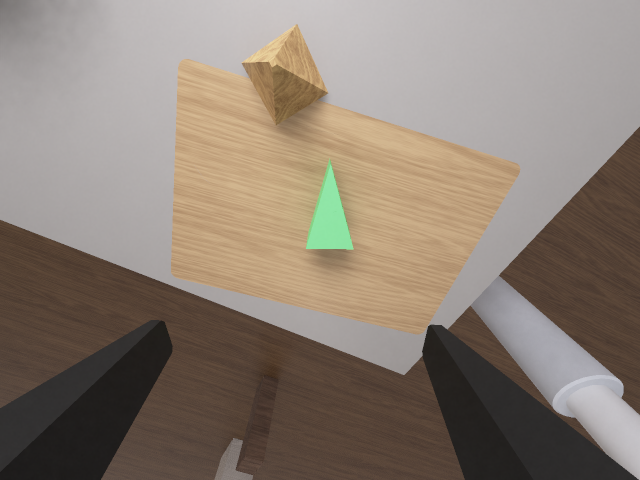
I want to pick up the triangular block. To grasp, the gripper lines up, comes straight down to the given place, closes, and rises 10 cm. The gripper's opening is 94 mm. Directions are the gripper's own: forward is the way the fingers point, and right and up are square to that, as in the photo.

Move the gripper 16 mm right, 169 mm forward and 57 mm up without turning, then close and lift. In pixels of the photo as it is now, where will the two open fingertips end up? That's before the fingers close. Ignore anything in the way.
(279, 142) and (385, 142)

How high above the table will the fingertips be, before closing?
16 mm

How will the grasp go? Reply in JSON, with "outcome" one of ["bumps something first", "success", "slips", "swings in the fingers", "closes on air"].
{"outcome": "closes on air"}

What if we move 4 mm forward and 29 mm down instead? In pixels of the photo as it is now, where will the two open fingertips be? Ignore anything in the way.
(190, 377) and (409, 381)

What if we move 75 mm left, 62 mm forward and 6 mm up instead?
(100, 245) and (259, 247)

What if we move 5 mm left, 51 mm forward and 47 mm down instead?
(225, 329) and (374, 332)

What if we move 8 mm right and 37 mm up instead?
(165, 243) and (474, 247)

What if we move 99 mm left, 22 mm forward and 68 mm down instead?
(49, 392) and (213, 396)

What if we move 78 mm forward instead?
(236, 243) and (381, 245)

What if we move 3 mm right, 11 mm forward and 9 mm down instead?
(197, 329) and (419, 333)

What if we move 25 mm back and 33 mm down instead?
(150, 464) and (434, 471)
